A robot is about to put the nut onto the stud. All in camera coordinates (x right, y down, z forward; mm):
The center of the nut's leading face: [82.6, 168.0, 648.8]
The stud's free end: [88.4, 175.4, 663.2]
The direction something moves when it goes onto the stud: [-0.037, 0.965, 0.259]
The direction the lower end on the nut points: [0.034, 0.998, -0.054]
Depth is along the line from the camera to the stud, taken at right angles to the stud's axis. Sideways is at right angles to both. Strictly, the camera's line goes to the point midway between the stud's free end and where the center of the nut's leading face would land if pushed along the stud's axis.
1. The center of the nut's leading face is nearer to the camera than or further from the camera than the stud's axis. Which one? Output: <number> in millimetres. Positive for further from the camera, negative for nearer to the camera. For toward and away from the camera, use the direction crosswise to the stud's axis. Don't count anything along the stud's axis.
-13

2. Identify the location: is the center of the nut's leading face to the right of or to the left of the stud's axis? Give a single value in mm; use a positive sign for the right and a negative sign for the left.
-4

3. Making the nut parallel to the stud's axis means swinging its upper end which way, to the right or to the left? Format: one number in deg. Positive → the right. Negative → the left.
+6.8

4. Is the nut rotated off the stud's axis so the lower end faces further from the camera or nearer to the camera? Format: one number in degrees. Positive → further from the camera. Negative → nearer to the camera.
-17.3
